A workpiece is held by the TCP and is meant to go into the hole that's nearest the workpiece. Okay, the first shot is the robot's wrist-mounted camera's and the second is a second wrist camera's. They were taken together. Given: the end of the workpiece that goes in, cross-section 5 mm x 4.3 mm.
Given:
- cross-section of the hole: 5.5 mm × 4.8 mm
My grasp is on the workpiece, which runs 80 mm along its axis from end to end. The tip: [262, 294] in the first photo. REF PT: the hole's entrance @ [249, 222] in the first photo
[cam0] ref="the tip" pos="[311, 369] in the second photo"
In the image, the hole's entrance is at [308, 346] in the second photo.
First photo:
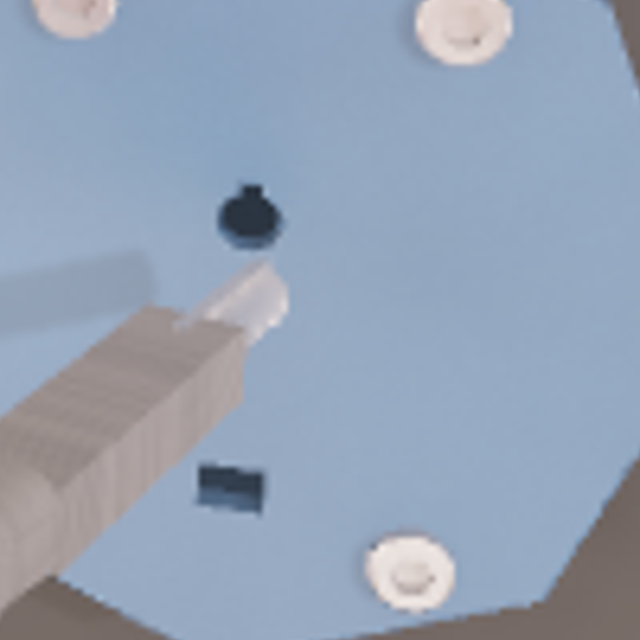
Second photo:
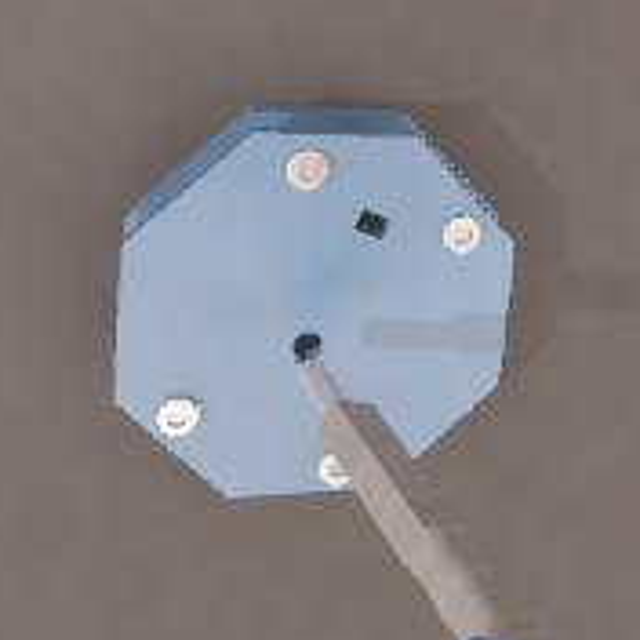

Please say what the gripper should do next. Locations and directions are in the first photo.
Tilt the workpiece's tail end 20 degrees right, pivoting on its tip. Move the workpiece 1.2 mm left and 1.6 mm closer to the camera. Then guide it straight in.
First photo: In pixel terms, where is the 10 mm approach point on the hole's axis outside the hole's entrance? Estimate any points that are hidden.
[246, 267]
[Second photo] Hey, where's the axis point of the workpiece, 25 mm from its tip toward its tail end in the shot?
[383, 472]
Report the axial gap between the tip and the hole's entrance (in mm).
11.0
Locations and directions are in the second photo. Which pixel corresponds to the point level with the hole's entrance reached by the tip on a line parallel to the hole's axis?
[305, 335]
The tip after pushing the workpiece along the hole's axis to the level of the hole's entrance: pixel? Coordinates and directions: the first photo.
[264, 243]
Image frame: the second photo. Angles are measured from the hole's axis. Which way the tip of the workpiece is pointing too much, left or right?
It points too much to the left.
